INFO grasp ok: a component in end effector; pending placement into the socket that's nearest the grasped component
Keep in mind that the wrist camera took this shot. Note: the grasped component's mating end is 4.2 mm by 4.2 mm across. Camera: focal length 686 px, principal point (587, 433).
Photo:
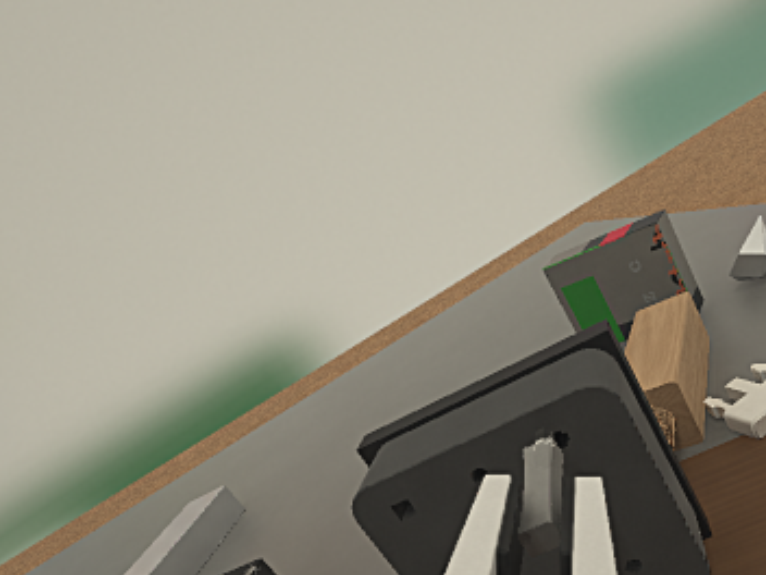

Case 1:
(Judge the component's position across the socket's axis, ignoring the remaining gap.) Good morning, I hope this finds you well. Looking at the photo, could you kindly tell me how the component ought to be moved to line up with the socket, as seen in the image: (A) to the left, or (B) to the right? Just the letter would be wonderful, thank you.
B
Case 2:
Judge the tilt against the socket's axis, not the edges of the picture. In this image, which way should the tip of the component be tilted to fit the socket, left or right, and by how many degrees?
Right, 2 degrees
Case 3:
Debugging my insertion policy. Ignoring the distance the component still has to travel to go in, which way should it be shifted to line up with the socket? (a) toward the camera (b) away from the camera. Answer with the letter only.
b
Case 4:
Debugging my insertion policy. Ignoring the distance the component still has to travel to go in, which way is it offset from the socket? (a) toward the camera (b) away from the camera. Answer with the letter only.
a
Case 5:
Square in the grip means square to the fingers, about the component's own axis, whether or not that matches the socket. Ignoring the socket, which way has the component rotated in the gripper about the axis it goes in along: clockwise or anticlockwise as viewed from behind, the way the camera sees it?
anticlockwise
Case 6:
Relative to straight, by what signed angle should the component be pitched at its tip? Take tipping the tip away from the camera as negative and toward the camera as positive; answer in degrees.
-3°
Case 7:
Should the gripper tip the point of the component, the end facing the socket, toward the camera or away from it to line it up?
Away from it
